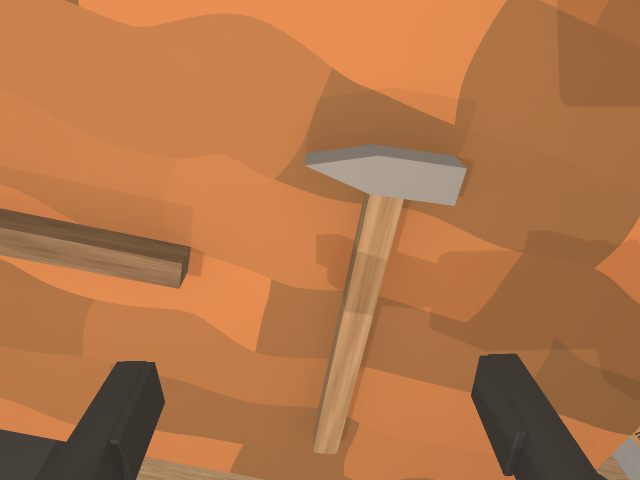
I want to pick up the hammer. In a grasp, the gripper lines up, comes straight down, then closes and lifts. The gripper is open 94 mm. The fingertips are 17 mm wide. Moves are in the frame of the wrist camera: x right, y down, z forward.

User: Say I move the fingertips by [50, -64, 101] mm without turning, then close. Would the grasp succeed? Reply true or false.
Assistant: true

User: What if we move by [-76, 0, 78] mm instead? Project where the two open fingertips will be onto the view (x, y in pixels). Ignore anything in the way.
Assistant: [63, 327] and [258, 324]
